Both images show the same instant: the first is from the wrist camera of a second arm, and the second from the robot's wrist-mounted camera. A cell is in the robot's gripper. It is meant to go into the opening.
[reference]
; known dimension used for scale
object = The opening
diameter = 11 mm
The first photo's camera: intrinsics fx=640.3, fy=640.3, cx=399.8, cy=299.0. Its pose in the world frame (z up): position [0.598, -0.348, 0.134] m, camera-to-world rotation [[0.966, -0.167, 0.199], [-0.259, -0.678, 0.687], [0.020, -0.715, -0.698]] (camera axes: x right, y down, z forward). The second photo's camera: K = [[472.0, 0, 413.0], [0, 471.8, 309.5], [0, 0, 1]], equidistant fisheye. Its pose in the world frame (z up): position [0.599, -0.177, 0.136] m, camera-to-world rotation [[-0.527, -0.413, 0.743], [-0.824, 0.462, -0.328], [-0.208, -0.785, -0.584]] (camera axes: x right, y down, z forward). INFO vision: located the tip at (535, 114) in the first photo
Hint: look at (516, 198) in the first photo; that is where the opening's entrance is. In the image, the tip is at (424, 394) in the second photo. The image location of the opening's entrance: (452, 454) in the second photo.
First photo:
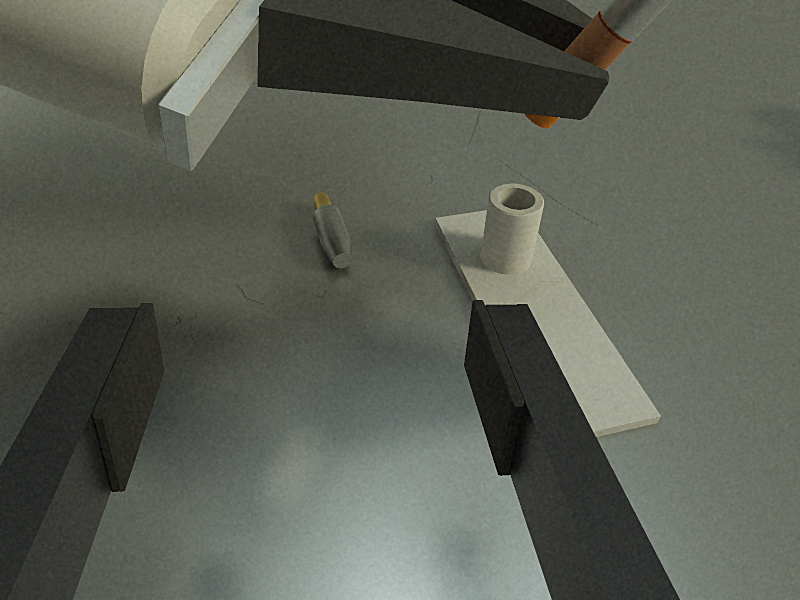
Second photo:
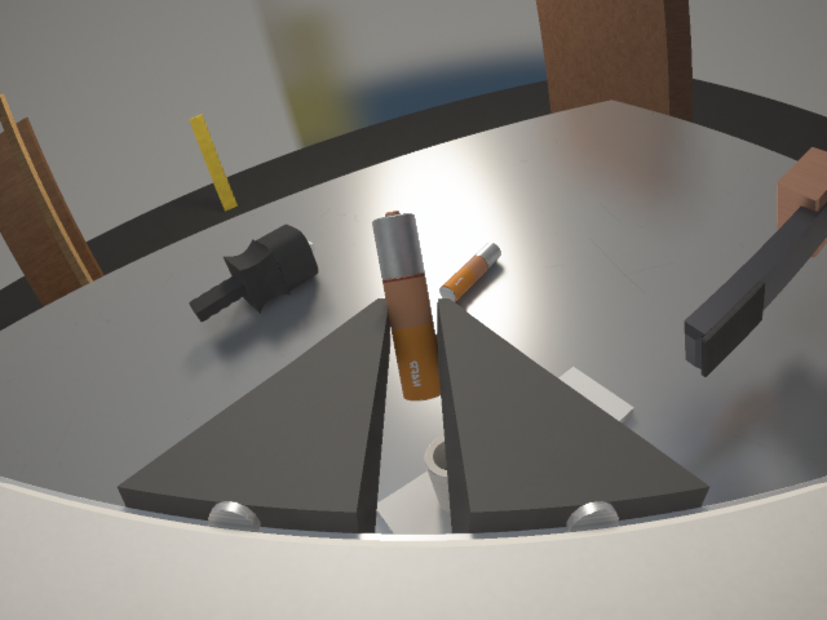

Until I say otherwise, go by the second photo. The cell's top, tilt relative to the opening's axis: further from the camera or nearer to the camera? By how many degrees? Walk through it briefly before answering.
If it were straight, the cell would be seen about 44° from end-on
It's seen about 74° from end-on
Its top leans 74 - 44 = 30° further from the camera, so its tip points nearer to the camera
=> 30° further
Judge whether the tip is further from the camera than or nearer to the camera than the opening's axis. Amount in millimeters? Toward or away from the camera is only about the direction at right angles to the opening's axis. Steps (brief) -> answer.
The second photo: tip at (424, 394), opening at (452, 454)
The first photo: tip at (535, 114), opening at (516, 198)
Let g be the gap along the axis, d the offset away from the second photo's camera, and s the offset to the right in the second photo
s ≈ -2.7 mm
In the second photo it looks 16.0 mm out along the axis: 0.59 g + 0.81 d + 0.01 s = 16.0
In the first photo it looks 22.6 mm out along the axis: 0.82 g + 0.05 d - 0.56 s = 22.6
Solving: g = 25.6 mm, d = 1.1 mm
=> 1.1 mm further
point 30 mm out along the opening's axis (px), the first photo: (533, 102)
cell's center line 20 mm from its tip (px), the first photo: (588, 56)
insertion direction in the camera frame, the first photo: [-0.02, 0.72, 0.70]
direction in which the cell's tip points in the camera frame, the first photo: [-0.50, 0.50, 0.71]
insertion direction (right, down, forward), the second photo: [0.21, 0.78, 0.58]
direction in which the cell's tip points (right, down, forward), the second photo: [0.17, 0.98, 0.10]
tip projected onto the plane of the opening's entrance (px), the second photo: (441, 453)
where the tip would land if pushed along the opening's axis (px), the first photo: (520, 193)
